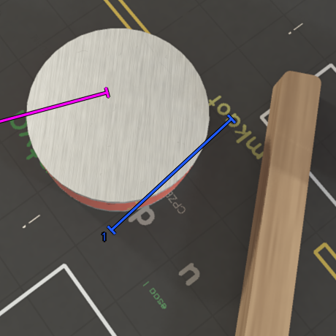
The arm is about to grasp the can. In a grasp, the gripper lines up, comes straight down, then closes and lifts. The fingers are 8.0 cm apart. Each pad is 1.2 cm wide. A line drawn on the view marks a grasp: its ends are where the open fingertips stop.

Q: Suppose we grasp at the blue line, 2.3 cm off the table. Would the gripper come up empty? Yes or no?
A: Yes
